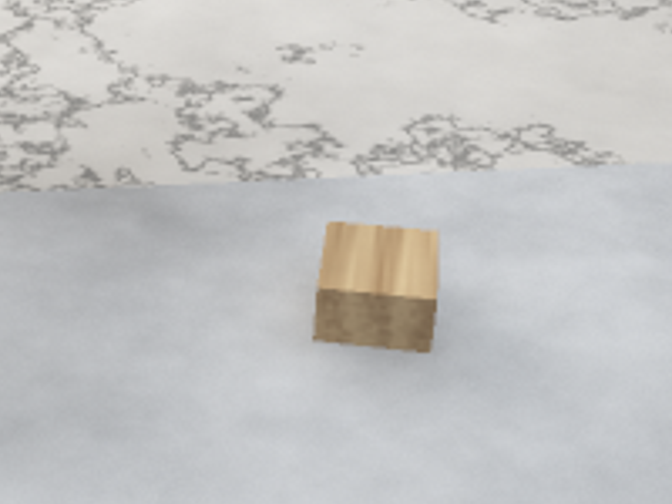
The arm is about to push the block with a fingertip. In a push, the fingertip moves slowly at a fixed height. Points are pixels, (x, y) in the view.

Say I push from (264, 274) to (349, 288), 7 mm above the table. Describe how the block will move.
It slides along with almost no turn.
